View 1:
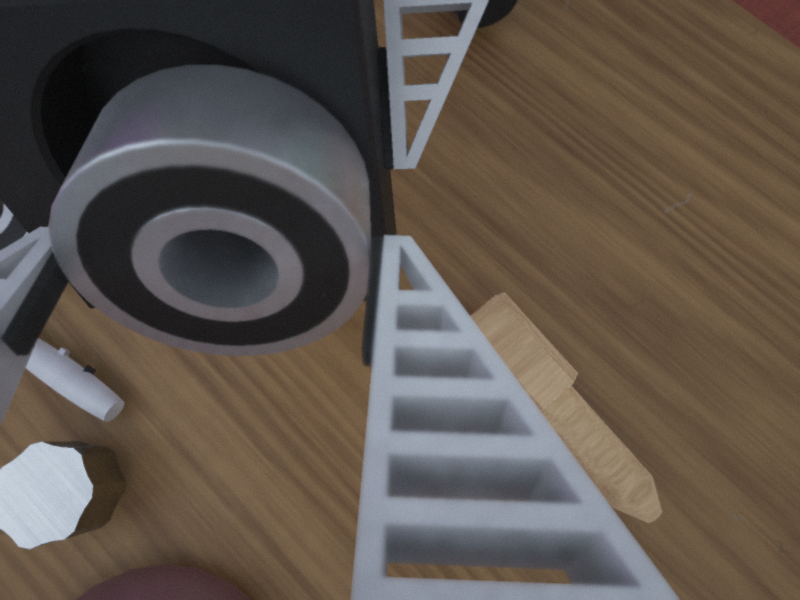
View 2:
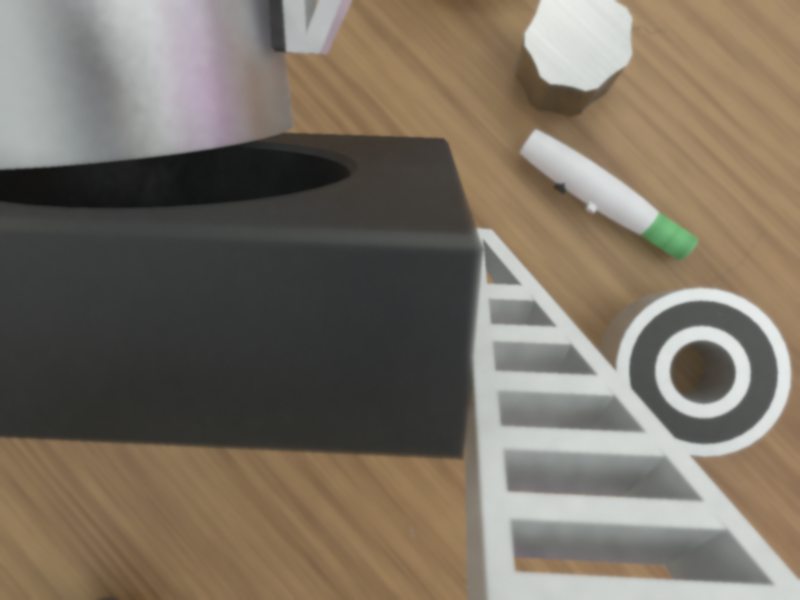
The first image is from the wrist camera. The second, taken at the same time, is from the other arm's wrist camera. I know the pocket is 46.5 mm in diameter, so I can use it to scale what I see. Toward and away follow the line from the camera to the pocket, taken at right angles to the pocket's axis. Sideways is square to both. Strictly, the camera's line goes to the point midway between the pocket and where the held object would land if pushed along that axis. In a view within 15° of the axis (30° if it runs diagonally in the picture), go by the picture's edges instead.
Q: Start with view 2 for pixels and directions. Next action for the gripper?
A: Swing the held ball bearing's rear end 4° right, pivoting on its leading end. Move the held ball bearing 6.0 mm right and 6.5 mm toward the camera. Then slide it straight in.
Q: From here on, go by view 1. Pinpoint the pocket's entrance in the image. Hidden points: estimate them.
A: [187, 170]
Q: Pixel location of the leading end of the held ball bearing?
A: [236, 193]
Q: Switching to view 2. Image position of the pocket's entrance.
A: [176, 163]
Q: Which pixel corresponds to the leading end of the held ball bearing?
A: [124, 137]
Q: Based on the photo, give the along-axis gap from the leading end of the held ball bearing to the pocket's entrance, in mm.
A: 2.8 mm
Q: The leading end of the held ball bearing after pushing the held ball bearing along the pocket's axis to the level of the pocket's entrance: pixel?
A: [127, 157]
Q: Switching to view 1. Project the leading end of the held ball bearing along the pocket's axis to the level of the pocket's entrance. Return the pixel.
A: [239, 183]
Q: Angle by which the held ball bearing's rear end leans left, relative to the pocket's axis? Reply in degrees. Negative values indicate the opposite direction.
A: -3
